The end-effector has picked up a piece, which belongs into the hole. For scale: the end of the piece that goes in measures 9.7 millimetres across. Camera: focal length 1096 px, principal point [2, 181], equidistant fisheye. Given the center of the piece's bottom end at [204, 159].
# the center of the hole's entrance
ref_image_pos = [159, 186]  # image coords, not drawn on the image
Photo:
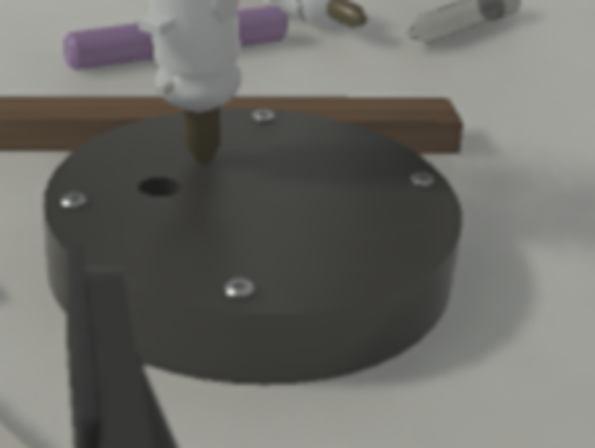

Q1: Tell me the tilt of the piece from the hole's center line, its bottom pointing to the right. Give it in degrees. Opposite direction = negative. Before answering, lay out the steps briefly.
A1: Bottom at [204, 159]
30 mm back along its center line: [197, 56]
If it were straight, that would be at [206, 53]
The difference has a component of 8.5 px to the left
At about 3.94 px/mm, that's 8.5 / 3.94 = 2.2 mm
Its upper end leans asin(2.2 / 30) = 4° that way, so its bottom points to the right
Final answer: 4
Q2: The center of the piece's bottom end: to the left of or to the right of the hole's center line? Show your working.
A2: Bottom at [204, 159], hole at [159, 186]
Gap along the axis ≈ 0.4 mm
Pushed straight in, it lands at [204, 160]
Its miss has a component of 44.7 px to the right
Scale that way ≈ 3.85 px/mm
Offset = 44.7 / 3.85 = 11.6 mm
Final answer: right
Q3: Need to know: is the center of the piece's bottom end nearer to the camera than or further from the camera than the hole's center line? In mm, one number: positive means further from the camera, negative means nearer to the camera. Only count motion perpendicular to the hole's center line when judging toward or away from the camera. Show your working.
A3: Bottom at [204, 159], hole at [159, 186]
Gap along the axis ≈ 0.4 mm
Pushed straight in, it lands at [204, 160]
Its miss has a component of 26.8 px further from the camera
Scale that way ≈ 1.77 px/mm
Offset = 26.8 / 1.77 = 15.1 mm
Final answer: 15.1
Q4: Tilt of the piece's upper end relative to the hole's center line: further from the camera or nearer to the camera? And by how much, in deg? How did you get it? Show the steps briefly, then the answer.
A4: If it were straight, the piece would be seen about 63° from end-on
It's seen about 59° from end-on
Its upper end leans 63 - 59 = 4° nearer to the camera, so its bottom points further from the camera
Final answer: 4° nearer
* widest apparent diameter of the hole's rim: 43 px
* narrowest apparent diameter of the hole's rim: 20 px
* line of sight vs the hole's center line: 62°
